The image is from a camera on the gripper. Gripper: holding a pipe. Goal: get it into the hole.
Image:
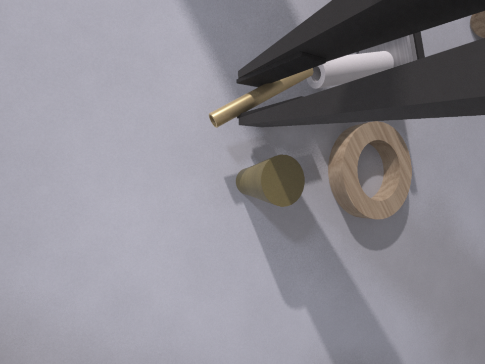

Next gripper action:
Tilt the pipe's rear end 17.4° up in the image and 6.0° toward the camera, pivoting on its tip. Move the pipe 0.3 cm down in the image and 0.6 cm away from the camera. Then slide it straight in.
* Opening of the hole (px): [315, 74]
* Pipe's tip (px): [308, 69]
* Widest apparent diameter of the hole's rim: 15 px
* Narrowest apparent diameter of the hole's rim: 10 px
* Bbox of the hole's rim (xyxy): [310, 66, 320, 81]
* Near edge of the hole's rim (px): [320, 73]
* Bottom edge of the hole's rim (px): [315, 81]
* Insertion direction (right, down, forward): [0.86, -0.25, 0.44]
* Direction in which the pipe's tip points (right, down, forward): [0.83, -0.50, 0.25]
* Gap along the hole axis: 0.9 cm
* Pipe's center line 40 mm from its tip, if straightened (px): [228, 79]
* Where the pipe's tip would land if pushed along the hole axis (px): [323, 67]
